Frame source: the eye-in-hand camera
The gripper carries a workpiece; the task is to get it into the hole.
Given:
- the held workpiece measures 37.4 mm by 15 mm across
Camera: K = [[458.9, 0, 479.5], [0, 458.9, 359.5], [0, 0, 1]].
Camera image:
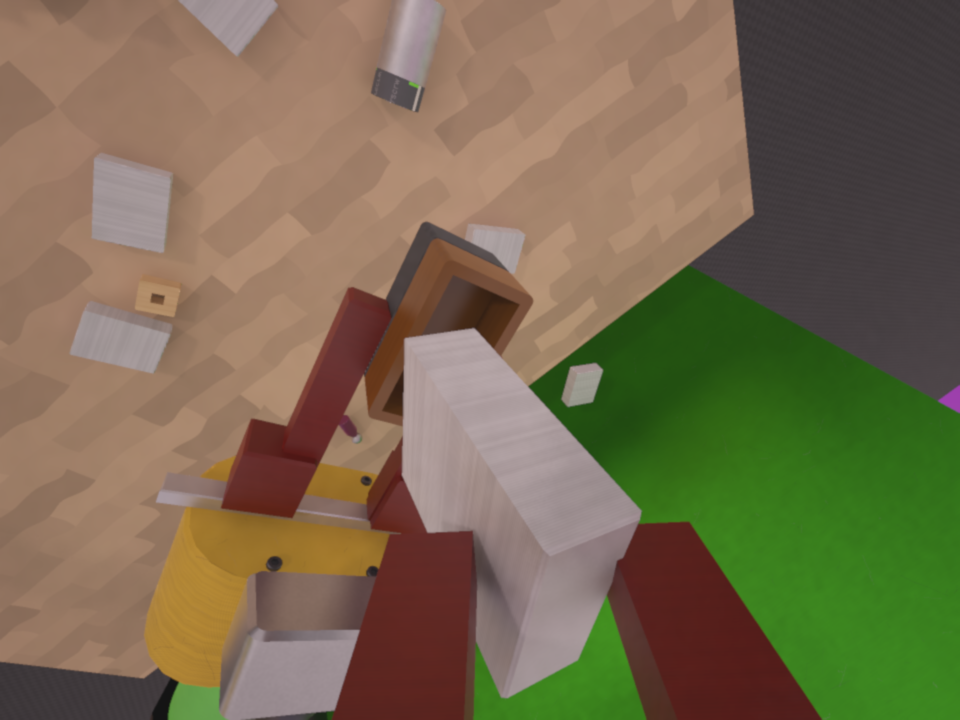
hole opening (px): (449, 358)
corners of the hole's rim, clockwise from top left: (453, 274), (520, 304), (446, 428), (381, 410)
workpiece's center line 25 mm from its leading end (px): (484, 485)
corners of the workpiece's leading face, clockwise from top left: (406, 339), (469, 330), (456, 456), (404, 470)
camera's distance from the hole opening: 12.3 cm
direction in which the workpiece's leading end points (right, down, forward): [-0.44, -0.52, 0.73]
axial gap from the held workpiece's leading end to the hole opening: 21.2 mm
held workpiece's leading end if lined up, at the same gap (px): (468, 406)
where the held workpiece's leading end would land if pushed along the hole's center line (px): (419, 356)
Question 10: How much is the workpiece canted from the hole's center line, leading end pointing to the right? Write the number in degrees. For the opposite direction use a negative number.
-10
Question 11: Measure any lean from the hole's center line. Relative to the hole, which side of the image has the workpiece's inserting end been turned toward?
Left
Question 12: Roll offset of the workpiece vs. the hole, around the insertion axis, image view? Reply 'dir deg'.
ccw 24
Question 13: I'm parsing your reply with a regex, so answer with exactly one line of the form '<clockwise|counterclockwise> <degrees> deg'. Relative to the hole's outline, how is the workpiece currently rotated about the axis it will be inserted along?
counterclockwise 24 deg
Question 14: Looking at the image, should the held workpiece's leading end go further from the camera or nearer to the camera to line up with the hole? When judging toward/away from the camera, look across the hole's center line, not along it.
further
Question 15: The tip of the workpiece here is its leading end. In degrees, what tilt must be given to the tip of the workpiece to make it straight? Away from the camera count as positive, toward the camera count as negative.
+6°
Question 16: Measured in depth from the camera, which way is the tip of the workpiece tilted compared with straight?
Toward the camera
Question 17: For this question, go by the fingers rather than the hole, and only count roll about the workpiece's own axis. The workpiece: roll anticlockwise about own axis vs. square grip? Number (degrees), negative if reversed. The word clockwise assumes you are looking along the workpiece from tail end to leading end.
-11
